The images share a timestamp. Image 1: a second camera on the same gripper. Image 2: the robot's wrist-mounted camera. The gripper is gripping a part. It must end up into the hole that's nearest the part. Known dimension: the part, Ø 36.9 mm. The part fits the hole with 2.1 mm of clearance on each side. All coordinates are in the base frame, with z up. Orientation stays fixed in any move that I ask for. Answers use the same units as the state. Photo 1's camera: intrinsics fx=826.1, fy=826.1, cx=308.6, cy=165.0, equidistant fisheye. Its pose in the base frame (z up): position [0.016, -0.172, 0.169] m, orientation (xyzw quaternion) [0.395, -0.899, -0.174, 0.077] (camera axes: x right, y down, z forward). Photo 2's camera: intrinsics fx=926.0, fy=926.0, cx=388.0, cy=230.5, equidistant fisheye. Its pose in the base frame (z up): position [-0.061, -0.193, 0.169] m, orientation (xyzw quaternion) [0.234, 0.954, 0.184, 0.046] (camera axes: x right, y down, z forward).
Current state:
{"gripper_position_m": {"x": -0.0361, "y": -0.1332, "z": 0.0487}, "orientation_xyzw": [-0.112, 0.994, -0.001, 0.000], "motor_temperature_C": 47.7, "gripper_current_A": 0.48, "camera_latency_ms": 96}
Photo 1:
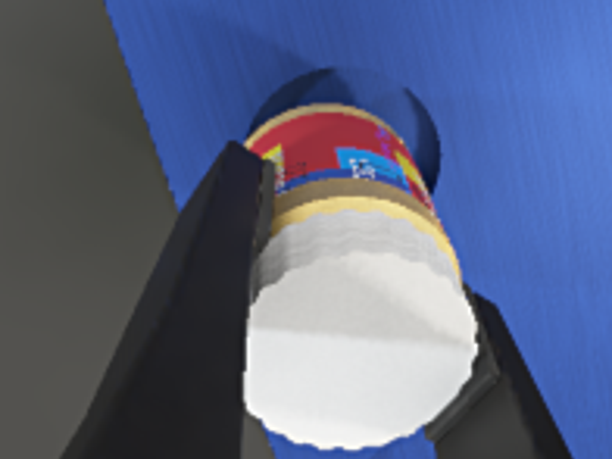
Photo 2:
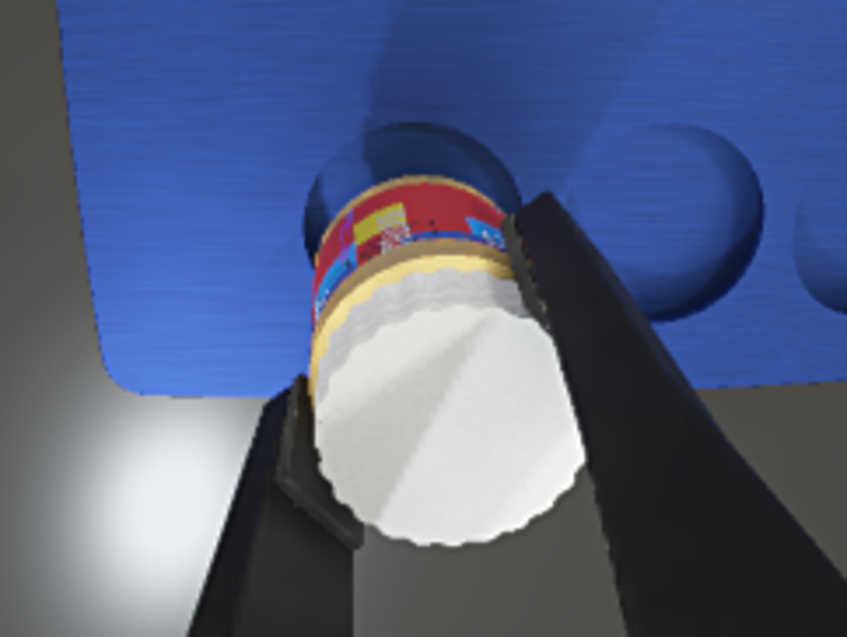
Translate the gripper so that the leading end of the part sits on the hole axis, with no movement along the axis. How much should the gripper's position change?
{"x": -0.0016, "y": -0.0043, "z": 0.0000}
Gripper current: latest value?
0.48 A
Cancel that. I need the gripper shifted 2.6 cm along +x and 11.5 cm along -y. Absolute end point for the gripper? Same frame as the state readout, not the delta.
{"x": -0.0101, "y": -0.2482, "z": 0.0487}
